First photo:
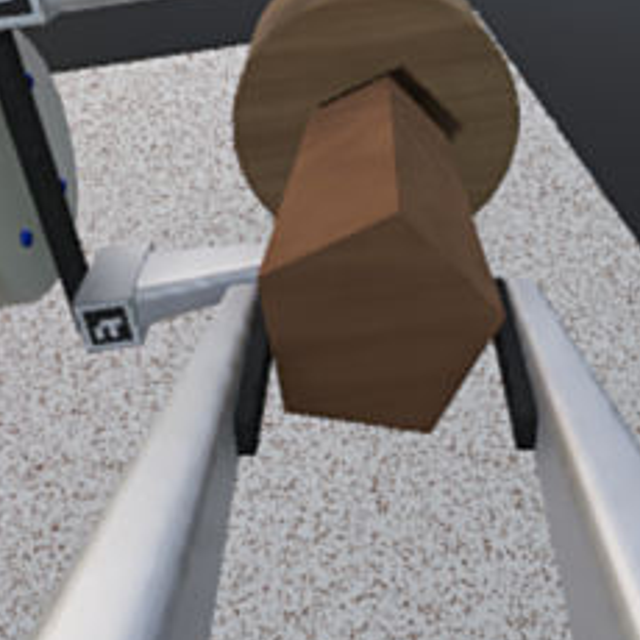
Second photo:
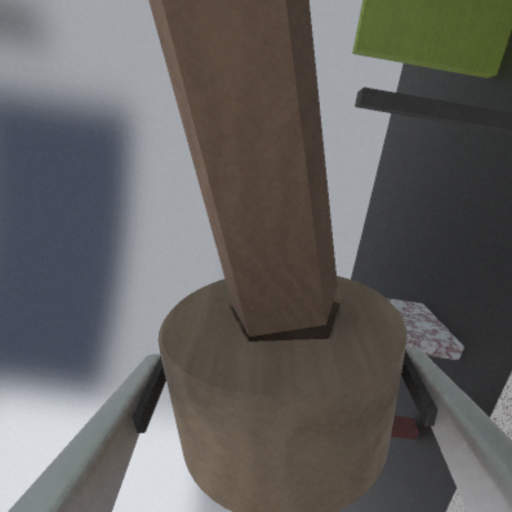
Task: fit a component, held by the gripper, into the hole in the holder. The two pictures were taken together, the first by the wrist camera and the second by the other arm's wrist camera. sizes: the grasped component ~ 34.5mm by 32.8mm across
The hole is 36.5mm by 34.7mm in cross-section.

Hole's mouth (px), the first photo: (387, 137)
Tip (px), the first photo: (375, 144)
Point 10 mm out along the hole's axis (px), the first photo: (390, 153)
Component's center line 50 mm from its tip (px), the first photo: (375, 211)
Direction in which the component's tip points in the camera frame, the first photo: [-0.01, -0.29, 0.96]
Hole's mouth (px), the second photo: (287, 311)
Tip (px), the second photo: (285, 303)
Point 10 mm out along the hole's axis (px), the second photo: (286, 283)
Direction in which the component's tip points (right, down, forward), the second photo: [0.17, 0.84, 0.51]
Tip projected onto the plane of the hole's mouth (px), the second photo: (285, 316)
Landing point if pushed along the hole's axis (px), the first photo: (374, 137)
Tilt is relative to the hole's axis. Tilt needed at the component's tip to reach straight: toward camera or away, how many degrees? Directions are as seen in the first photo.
Toward, 8°
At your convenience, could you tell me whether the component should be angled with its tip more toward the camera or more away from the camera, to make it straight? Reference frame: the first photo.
Toward
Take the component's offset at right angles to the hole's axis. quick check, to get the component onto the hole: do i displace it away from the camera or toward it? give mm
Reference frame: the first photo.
away from the camera, 0.7 mm
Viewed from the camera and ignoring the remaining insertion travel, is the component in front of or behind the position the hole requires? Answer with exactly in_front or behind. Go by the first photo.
in_front
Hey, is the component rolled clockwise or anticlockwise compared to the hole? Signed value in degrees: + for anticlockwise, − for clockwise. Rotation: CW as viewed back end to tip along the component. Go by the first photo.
0
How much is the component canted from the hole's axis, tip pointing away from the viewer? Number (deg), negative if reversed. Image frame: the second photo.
2
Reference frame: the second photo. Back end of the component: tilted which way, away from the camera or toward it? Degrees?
Toward the camera, 2°
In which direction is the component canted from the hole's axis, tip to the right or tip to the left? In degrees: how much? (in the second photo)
Right, 8°
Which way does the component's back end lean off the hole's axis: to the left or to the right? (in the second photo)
Left
